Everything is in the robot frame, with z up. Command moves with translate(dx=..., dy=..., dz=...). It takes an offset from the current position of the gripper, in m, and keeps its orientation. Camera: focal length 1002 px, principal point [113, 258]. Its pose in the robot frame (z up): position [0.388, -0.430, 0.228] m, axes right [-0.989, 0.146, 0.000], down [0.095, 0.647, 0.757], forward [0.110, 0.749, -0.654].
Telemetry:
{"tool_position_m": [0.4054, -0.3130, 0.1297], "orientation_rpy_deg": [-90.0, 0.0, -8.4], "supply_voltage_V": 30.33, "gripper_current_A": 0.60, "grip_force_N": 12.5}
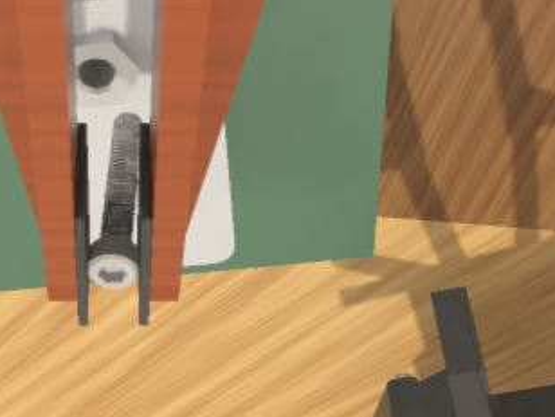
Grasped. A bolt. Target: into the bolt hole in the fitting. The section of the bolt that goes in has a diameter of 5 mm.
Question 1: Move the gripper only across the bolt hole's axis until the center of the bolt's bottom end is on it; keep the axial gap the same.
translate(dx=0.0055, dy=-0.0002, dz=0.0000)
